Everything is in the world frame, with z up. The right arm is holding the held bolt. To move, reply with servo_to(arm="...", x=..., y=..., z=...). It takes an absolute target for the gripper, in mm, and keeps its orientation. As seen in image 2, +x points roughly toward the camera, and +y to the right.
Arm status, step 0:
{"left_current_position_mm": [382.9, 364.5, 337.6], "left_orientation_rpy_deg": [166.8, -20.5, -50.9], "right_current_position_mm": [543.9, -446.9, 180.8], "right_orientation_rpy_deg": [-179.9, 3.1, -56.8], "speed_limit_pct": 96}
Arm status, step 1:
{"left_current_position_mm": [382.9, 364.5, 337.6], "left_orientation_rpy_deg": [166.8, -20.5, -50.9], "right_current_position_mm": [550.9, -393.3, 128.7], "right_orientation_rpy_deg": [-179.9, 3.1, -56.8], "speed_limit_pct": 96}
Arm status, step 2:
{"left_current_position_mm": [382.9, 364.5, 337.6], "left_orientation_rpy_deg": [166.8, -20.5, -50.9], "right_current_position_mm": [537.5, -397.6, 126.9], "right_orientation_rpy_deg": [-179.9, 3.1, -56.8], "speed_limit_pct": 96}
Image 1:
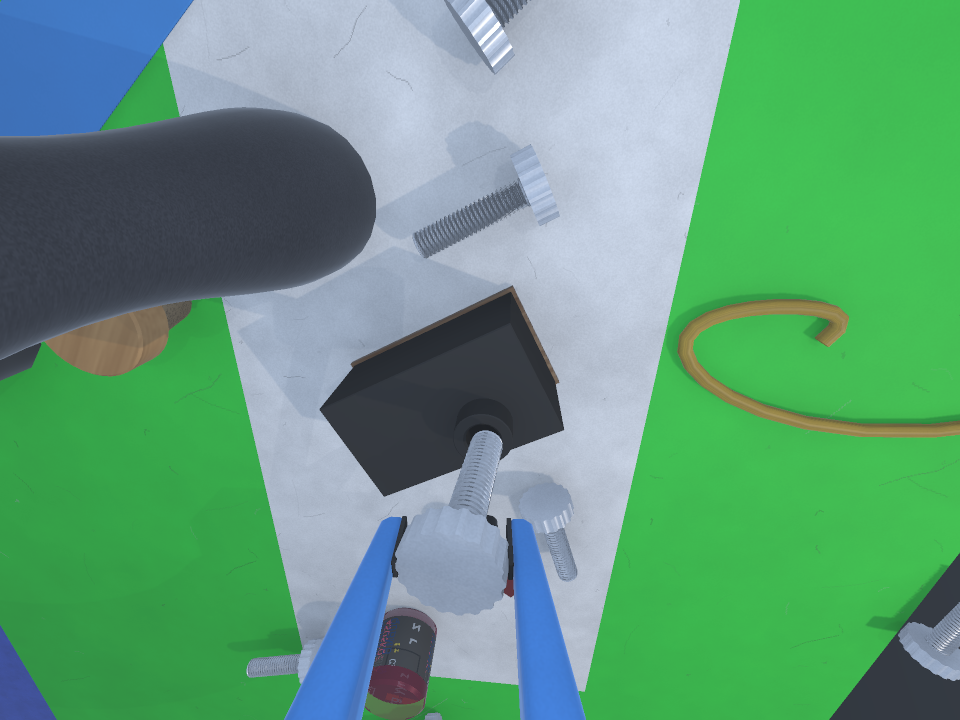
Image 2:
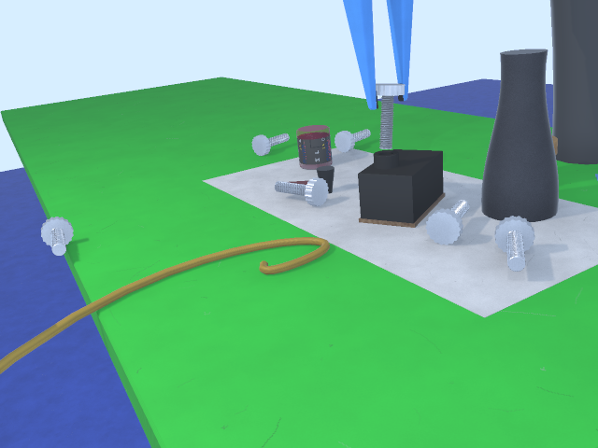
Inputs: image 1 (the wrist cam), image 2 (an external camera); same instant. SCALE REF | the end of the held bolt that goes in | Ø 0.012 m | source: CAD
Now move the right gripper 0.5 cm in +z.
servo_to(arm="right", x=537.5, y=-397.6, z=131.9)
